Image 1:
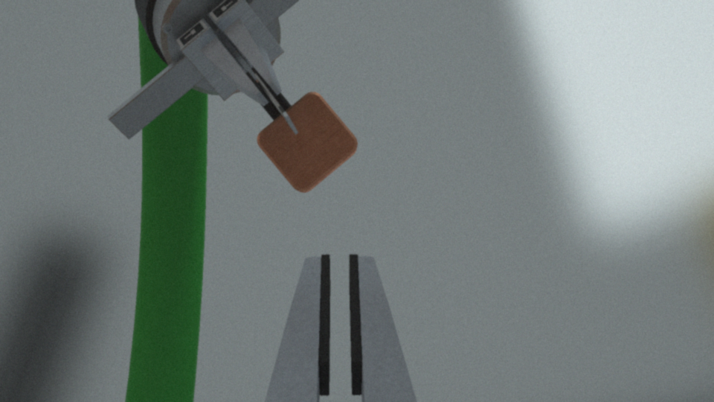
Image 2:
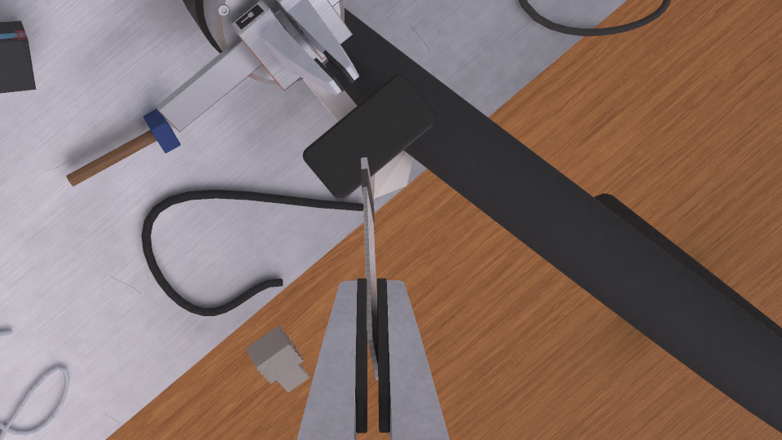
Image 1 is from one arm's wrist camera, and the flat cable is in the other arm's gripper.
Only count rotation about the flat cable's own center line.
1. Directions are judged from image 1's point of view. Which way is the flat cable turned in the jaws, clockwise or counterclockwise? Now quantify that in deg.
8° clockwise
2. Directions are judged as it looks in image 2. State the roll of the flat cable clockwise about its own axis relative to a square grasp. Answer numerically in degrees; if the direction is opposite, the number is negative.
-8
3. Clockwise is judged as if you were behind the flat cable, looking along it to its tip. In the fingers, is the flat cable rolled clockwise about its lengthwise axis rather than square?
No
